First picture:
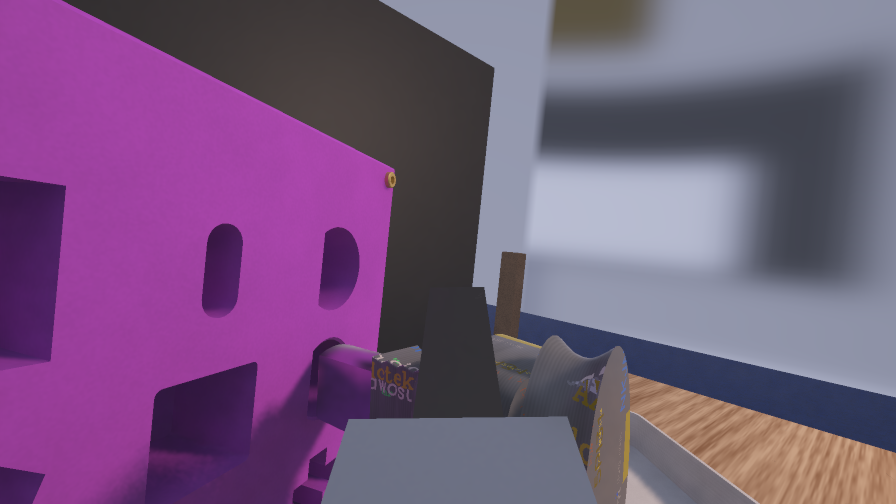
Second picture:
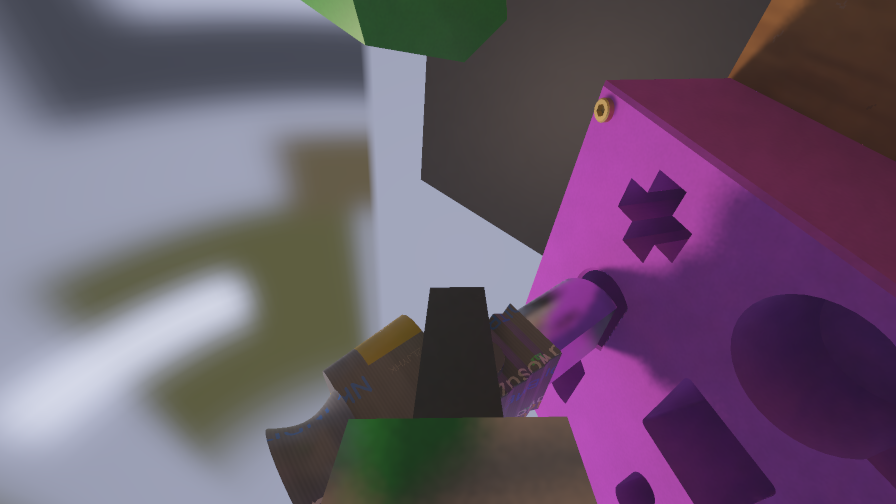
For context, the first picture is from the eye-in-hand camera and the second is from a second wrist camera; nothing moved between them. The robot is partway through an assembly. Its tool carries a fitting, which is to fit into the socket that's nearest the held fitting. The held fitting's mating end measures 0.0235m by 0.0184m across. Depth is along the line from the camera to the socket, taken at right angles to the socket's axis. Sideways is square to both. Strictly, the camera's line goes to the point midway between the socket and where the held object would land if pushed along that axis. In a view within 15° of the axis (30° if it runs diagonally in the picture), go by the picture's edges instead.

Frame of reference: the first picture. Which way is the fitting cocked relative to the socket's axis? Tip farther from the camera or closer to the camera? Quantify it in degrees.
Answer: Farther, 19°

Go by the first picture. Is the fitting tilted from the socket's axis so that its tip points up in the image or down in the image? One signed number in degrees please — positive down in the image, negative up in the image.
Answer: -5

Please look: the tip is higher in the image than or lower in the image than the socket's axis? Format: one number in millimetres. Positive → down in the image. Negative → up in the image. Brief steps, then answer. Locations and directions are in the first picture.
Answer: Tip at (335, 380), socket at (326, 377)
Gap along the axis ≈ 3.6 mm
Pushed straight in, it lands at (325, 378)
Its miss has a component of 0.9 px down in the image
Scale that way ≈ 3.35 px/mm
Offset = 0.9 / 3.35 = 0.3 mm
Final answer: 0.3

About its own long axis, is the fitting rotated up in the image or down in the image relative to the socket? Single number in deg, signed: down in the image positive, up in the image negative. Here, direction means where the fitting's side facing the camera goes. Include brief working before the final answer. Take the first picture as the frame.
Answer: Across its tip, its midline runs from (333, 415) to (336, 345)
Matched to the socket, that would run from (333, 415) to (337, 345)
So it's rolled about 1° down in the image
Final answer: 1

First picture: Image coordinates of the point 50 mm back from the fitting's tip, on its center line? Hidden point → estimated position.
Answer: (462, 427)

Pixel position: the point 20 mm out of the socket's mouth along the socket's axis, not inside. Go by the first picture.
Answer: (381, 390)

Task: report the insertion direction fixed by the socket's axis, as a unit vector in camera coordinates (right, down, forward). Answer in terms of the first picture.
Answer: [-0.95, -0.10, 0.30]

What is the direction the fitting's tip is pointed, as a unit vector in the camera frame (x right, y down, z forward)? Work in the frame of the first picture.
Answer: [-0.81, -0.04, 0.59]

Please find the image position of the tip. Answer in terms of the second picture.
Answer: (588, 312)

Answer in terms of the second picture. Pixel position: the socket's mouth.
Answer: (598, 310)

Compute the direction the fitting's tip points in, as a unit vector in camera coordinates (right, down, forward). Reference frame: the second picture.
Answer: [0.79, -0.40, 0.46]

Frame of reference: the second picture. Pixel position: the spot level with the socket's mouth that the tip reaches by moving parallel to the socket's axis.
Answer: (599, 310)
